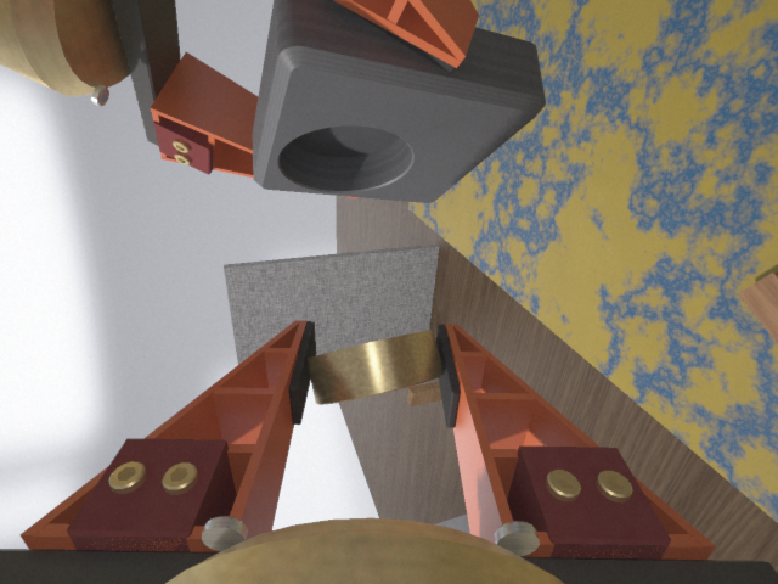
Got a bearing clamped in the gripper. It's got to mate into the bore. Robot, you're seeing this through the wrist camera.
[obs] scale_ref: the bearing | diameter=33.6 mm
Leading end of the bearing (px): (370, 344)
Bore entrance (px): (347, 164)
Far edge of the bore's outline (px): (349, 192)
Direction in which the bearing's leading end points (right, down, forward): [-0.22, -0.96, 0.15]
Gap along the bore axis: 46 mm
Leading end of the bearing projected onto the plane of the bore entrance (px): (358, 180)
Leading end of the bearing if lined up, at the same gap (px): (359, 342)
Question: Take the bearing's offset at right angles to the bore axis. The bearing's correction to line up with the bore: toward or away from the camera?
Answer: Toward
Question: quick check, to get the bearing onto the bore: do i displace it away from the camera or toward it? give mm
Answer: toward the camera, 10 mm
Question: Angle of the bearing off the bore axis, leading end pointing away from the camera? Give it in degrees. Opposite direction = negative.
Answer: -2
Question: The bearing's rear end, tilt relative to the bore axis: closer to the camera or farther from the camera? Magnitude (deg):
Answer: Farther, 2 degrees
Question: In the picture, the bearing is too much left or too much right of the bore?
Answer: Too much right
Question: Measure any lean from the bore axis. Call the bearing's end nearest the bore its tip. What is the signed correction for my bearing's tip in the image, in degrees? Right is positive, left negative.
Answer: 8°
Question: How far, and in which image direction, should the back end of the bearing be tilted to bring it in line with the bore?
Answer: 8° to the left
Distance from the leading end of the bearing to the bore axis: 10 mm
